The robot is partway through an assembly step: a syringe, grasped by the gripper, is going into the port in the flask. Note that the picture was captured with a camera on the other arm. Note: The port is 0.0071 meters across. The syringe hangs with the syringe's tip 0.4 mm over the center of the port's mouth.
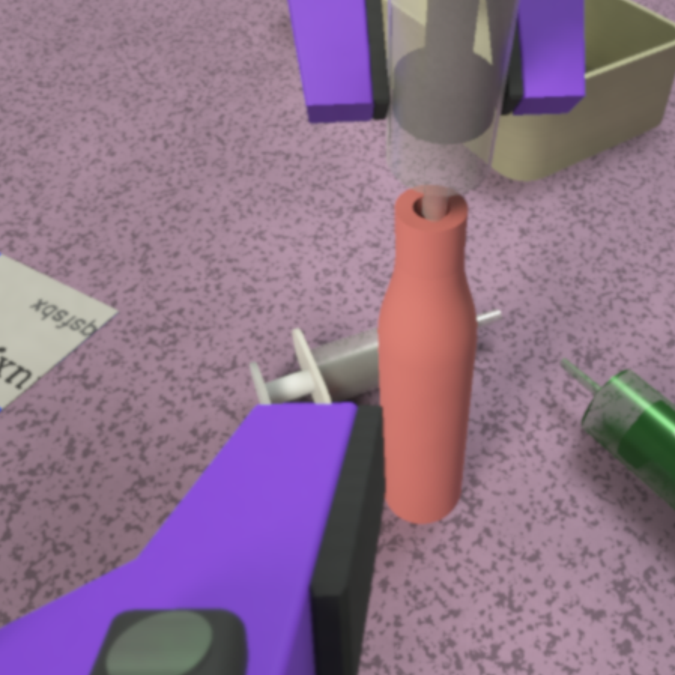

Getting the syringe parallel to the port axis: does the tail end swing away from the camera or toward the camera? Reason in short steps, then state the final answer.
Tip at (434, 213)
30 mm back along its center line: (446, 79)
If it were straight, that would be at (439, 61)
The difference has a component of 15.2 px toward the camera
At about 3.33 px/mm, that's 15.2 / 3.33 = 4.6 mm
Its tail end leans asin(4.6 / 30) = 9° that way, so its tip points away from the camera
Answer: away
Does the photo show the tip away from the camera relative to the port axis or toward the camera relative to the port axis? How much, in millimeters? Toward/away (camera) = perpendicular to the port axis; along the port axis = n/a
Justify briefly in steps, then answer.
Tip at (434, 213), port at (431, 207)
Gap along the axis ≈ 0.4 mm
Pushed straight in, it lands at (434, 215)
Its miss has a component of 8.1 px toward the camera
Scale that way ≈ 3.52 px/mm
Offset = 8.1 / 3.52 = 2.3 mm
Answer: toward, 2.3 mm
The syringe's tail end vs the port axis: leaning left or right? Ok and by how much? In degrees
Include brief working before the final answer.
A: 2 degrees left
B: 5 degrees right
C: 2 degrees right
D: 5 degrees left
Tip at (434, 213)
30 mm back along its center line: (446, 79)
If it were straight, that would be at (439, 61)
The difference has a component of 7.1 px right
At about 6.7 px/mm, that's 7.1 / 6.7 = 1.1 mm
Its tail end leans asin(1.1 / 30) = 2° that way, so its tip points left
Answer: C
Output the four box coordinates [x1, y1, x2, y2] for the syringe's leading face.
[423, 205, 445, 221]
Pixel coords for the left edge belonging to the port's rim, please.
(412, 206)
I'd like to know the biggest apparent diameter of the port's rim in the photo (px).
39 px
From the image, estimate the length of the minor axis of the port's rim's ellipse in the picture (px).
25 px
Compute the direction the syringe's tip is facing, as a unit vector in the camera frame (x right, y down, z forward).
[-0.09, 0.61, 0.79]
